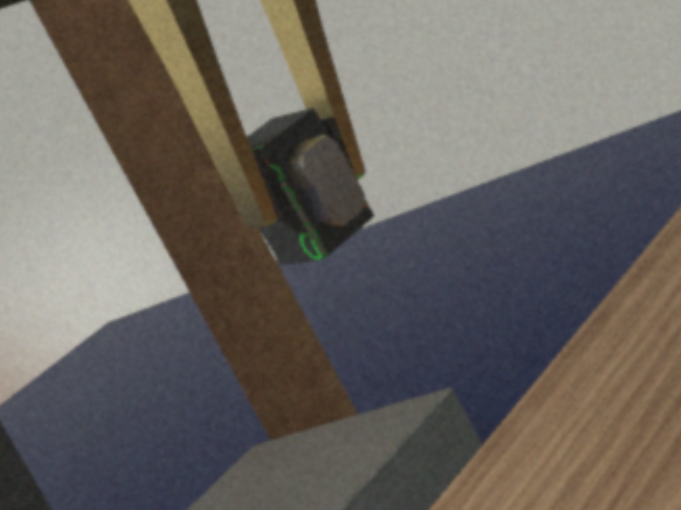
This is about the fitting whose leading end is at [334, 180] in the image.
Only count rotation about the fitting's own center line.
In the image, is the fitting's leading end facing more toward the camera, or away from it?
toward

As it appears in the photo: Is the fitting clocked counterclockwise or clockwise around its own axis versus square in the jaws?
counterclockwise

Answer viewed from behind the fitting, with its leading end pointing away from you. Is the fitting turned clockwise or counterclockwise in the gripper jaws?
clockwise
